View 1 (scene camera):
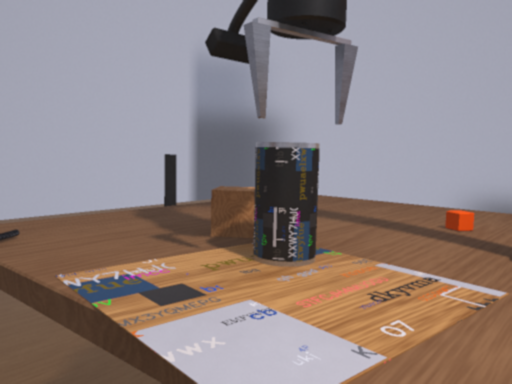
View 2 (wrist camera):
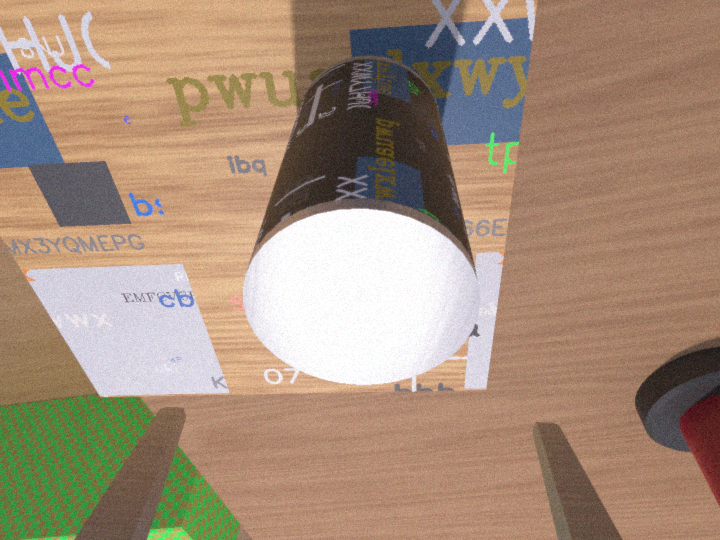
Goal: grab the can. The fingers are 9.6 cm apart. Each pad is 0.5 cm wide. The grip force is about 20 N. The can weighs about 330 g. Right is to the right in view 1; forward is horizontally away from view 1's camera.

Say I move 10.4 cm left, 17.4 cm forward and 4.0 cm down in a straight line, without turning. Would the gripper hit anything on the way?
No.
